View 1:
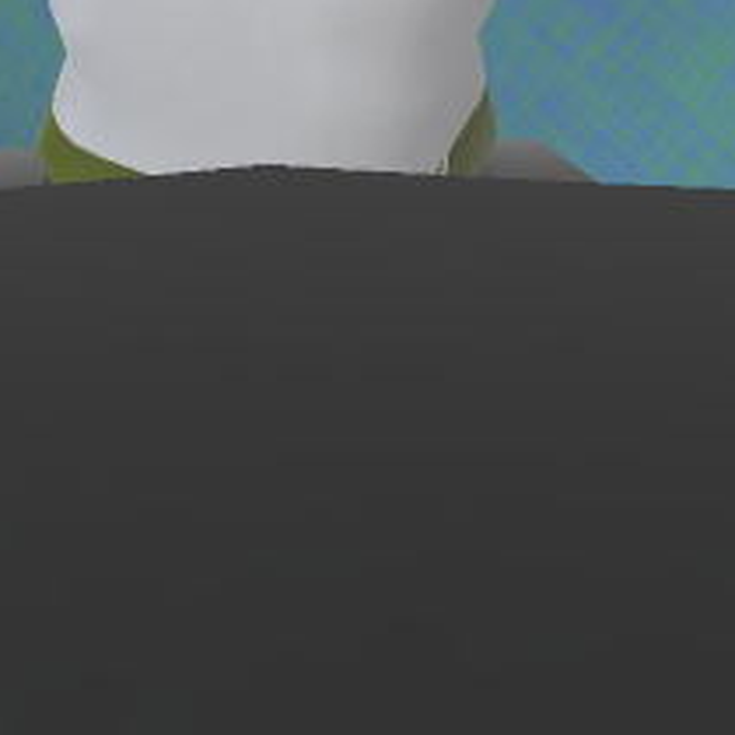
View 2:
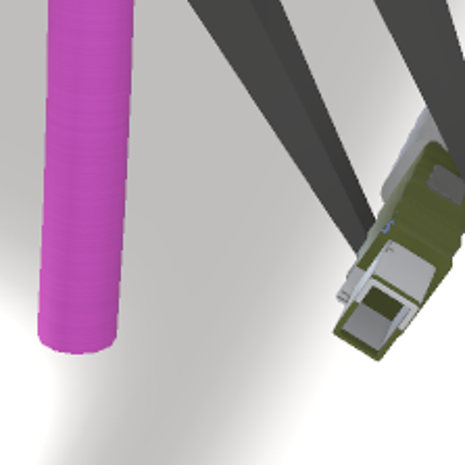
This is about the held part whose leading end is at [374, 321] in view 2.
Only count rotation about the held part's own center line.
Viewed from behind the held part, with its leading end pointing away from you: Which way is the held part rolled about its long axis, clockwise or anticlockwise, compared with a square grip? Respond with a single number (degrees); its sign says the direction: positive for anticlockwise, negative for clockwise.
-26
